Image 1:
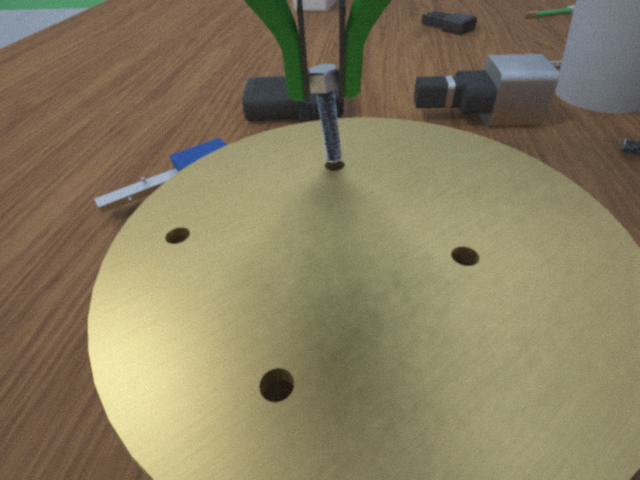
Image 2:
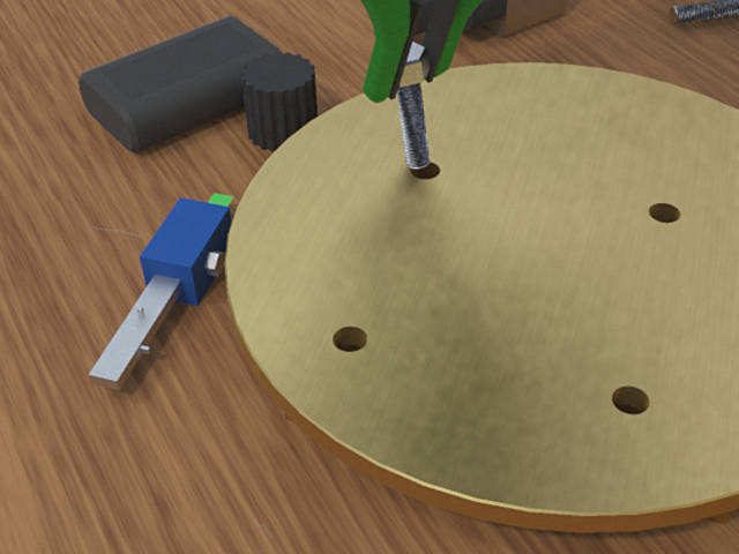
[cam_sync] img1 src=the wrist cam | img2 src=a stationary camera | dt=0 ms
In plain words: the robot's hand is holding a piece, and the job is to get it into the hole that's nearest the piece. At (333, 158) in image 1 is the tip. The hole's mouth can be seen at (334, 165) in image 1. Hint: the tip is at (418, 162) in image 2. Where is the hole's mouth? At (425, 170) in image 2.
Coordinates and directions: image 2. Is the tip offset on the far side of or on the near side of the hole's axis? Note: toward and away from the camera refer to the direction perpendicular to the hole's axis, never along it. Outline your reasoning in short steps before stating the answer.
Image 2: tip at (418, 162), hole at (425, 170)
Image 1: tip at (333, 158), hole at (334, 165)
Let g be the gap along the axis, d the offset away from image 2's camera, and s the offset to the right in image 2
s ≈ -1.9 mm
In image 2 it looks 2.0 mm out along the axis: 0.79 g + 0.61 d = 2.0
In image 1 it looks -0.2 mm across the axis (right is positive): 0.62 d + 0.78 s = -0.2
Solving: g = 0.9 mm, d = 2.1 mm
So: far side
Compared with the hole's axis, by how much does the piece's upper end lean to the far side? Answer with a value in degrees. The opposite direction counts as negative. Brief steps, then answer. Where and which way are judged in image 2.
If it were straight, the piece would be seen about 53° from end-on
It's seen about 52° from end-on
Its upper end leans 53 - 52 = 1° to the near side, so its tip points to the far side
So: -1
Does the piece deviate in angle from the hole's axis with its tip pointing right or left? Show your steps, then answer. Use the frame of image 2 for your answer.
Tip at (418, 162)
20 mm back along its center line: (409, 94)
If it were straight, that would be at (419, 93)
The difference has a component of 9.5 px left
At about 4.3 px/mm, that's 9.5 / 4.3 = 2.2 mm
Its upper end leans asin(2.2 / 20) = 6° that way, so its tip points right
So: right
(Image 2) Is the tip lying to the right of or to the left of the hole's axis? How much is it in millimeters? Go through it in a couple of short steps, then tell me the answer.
Tip at (418, 162), hole at (425, 170)
Gap along the axis ≈ 1.0 mm
Pushed straight in, it lands at (417, 165)
Its miss has a component of 7.6 px left
Scale that way ≈ 4.08 px/mm
Offset = 7.6 / 4.08 = 1.9 mm
So: left, 1.9 mm
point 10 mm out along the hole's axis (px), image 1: (334, 140)
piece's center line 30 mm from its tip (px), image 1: (322, 73)
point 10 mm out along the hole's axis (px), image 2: (426, 137)
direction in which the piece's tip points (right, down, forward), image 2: [0.13, 0.71, 0.69]
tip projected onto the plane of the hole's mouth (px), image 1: (334, 161)
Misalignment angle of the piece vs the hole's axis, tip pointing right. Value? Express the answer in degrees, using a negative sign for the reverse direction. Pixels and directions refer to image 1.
5
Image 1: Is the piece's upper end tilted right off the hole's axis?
no
